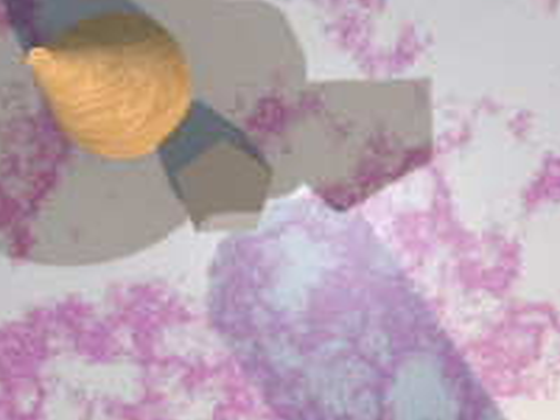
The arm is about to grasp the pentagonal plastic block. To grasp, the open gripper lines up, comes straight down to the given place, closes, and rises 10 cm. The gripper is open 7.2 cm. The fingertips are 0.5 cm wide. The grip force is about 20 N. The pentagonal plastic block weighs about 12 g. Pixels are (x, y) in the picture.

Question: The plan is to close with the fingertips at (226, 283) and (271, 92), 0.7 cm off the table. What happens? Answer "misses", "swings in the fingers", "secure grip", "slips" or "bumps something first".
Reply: secure grip
